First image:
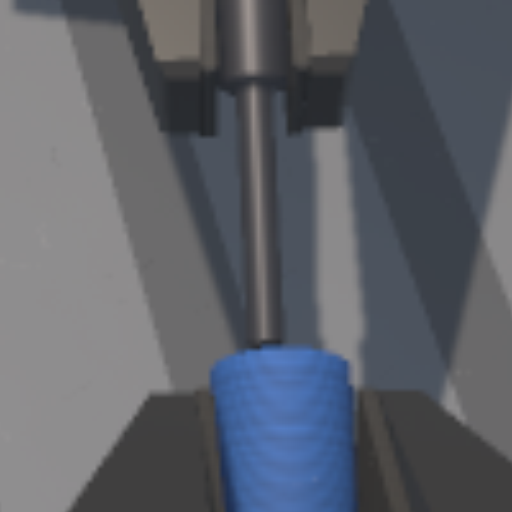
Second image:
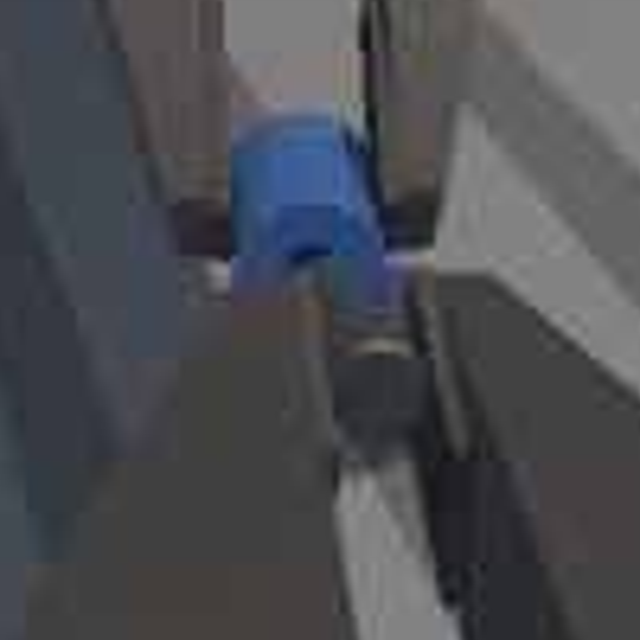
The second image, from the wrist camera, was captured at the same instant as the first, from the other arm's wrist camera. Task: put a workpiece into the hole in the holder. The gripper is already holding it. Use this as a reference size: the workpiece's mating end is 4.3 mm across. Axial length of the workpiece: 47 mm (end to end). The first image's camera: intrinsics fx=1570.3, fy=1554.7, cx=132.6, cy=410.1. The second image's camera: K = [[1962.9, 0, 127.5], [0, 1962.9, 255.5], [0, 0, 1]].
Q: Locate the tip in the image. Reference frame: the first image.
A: (265, 346)

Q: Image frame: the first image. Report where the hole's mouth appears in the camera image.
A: (280, 367)

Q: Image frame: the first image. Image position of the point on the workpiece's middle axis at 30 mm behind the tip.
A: (254, 87)

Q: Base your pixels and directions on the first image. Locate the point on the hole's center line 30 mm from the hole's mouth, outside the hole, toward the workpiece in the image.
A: (272, 125)

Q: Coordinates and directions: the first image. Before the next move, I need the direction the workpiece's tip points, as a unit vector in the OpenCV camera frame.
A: [0.04, 1.00, -0.07]

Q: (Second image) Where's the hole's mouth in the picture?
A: (310, 268)

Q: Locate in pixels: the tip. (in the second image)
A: (326, 274)

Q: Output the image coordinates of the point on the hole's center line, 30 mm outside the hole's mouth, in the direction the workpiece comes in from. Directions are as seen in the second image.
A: (328, 400)

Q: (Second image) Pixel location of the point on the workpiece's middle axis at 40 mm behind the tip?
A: (371, 373)

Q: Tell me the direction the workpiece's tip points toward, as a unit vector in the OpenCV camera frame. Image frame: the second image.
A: [0.01, -0.19, 0.98]

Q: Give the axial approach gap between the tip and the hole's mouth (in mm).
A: 2.4 mm

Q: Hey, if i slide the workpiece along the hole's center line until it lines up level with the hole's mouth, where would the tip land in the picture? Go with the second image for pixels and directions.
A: (325, 265)

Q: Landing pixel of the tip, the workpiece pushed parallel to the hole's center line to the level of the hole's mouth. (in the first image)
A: (266, 366)

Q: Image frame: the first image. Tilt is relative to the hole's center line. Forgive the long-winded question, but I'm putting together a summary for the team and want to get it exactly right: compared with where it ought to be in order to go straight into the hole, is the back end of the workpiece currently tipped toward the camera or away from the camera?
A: Toward

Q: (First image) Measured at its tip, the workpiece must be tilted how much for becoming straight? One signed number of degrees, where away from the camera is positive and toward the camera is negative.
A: -12°

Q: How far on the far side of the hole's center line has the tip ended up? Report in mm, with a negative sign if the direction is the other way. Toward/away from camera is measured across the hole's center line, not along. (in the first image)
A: -0.4
